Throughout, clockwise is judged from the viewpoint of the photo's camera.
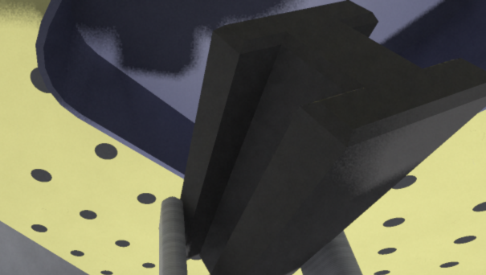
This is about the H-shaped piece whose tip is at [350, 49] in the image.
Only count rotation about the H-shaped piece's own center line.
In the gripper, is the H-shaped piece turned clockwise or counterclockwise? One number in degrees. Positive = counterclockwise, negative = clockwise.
25
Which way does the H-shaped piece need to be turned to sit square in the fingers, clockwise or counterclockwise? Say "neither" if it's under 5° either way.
clockwise
